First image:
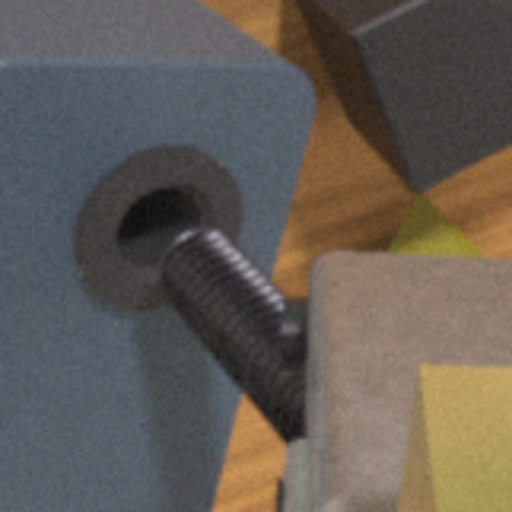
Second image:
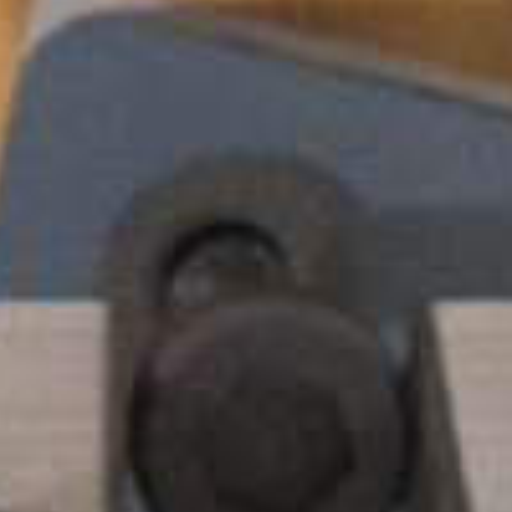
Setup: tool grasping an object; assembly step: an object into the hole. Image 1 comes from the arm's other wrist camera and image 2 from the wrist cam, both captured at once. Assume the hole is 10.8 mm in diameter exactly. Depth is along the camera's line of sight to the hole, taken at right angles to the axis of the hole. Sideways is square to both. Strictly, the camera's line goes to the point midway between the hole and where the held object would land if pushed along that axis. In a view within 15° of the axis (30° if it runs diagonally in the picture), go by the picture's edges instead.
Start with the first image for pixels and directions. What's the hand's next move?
It's lined up and straight, so push it straight in.
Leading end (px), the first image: (193, 263)
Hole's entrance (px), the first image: (163, 234)
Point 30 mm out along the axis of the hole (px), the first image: (295, 384)
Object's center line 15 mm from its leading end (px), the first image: (259, 337)
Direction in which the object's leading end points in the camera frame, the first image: [-0.52, -0.58, 0.63]
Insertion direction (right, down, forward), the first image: [-0.52, -0.58, 0.63]
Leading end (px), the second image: (232, 299)
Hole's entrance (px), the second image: (228, 288)
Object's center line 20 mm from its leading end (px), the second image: (249, 356)
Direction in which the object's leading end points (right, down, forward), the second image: [-0.01, -0.17, 0.98]
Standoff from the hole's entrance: 7.2 mm
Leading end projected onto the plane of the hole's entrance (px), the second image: (227, 283)
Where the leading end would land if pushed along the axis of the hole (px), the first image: (166, 232)
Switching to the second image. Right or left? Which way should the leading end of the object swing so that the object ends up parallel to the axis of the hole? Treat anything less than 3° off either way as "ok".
ok
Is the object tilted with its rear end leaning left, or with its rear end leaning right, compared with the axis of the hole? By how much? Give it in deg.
0°
